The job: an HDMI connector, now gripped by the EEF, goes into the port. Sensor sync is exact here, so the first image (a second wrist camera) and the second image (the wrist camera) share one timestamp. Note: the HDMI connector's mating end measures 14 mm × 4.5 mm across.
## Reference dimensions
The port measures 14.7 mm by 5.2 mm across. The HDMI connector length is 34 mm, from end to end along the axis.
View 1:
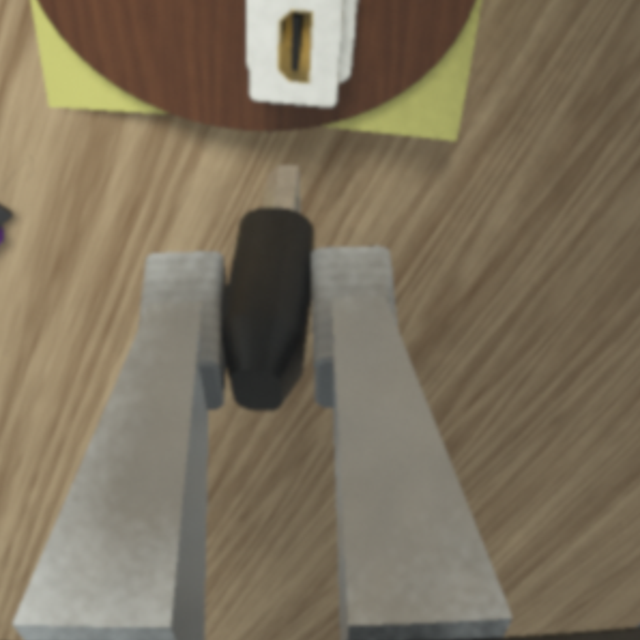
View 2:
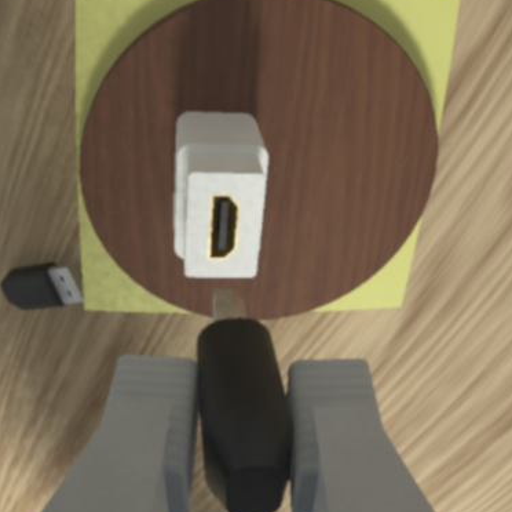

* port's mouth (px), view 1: (294, 46)
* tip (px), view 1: (285, 197)
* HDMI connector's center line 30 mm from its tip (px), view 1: (260, 368)
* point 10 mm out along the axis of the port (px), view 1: (288, 80)
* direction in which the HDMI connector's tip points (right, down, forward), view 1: [0.12, -0.82, 0.55]
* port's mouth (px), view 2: (223, 227)
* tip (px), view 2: (228, 325)
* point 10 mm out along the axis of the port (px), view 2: (228, 254)
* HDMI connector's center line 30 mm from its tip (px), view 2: (251, 471)
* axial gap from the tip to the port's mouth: 35 mm
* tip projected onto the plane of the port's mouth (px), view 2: (213, 215)
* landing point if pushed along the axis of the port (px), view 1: (307, 61)
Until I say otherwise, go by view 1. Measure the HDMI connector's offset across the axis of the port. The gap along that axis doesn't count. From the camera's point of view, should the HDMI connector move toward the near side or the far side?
Toward the near side.
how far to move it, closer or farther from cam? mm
closer, 3 mm
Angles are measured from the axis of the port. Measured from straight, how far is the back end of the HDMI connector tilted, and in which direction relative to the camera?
4°, away from the camera
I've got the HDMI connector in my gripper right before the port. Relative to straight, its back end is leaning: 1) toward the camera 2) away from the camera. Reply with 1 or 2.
2
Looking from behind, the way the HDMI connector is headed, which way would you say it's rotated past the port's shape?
Counterclockwise.
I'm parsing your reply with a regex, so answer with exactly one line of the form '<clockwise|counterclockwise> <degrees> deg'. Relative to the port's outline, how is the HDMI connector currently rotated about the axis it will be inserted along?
counterclockwise 3 deg
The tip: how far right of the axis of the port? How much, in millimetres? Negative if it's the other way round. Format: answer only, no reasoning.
+3
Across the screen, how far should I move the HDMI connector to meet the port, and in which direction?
3 mm to the left
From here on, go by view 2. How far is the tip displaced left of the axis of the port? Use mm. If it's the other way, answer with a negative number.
+2
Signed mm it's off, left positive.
2 mm
